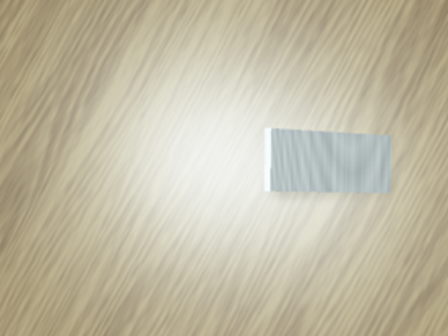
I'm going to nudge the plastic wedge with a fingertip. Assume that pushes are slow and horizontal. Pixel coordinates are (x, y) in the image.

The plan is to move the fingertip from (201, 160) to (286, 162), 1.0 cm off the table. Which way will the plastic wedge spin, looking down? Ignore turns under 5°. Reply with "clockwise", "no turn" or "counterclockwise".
no turn
